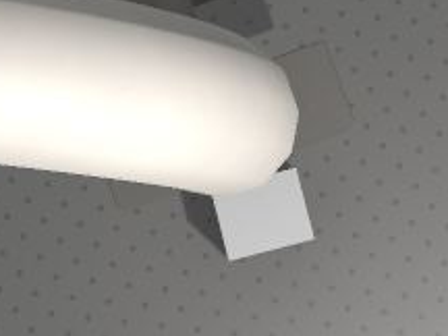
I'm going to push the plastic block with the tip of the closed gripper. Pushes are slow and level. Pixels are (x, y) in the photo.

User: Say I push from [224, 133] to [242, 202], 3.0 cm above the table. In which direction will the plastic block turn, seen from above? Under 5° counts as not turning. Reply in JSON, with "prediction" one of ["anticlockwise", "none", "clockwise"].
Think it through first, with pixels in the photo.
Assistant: In the photo, it goes mostly down.
The center of mass is at [262, 215].
The push's line passes left of the center of mass.
Pushing down, left of the center of mass, turns it counterclockwise.
Answer: {"prediction": "anticlockwise"}
